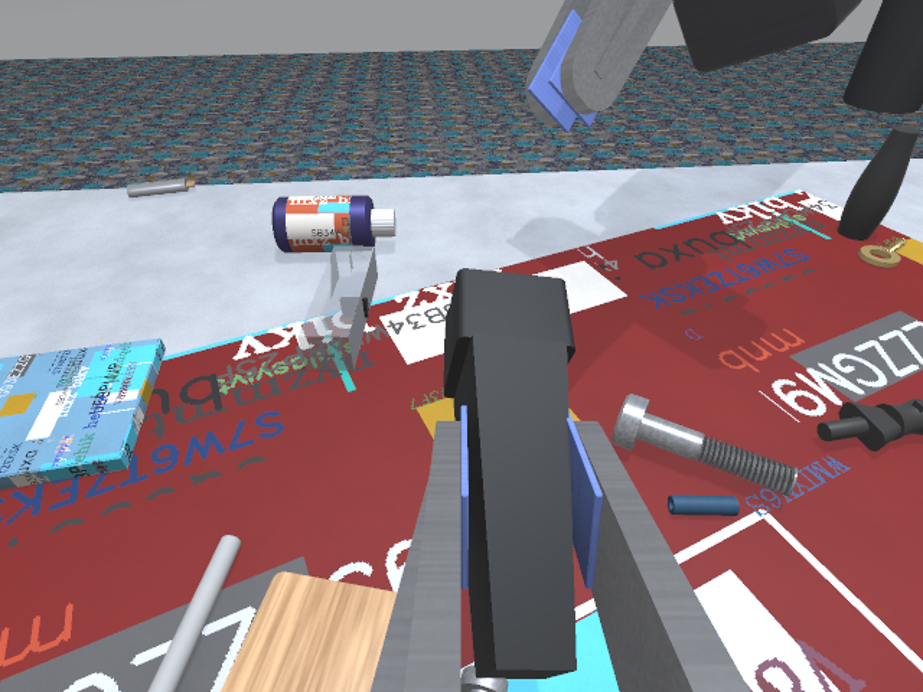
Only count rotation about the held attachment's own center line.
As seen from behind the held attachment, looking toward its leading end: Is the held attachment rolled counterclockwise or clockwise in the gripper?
clockwise
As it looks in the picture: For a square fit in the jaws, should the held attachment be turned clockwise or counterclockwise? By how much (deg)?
9 deg counterclockwise
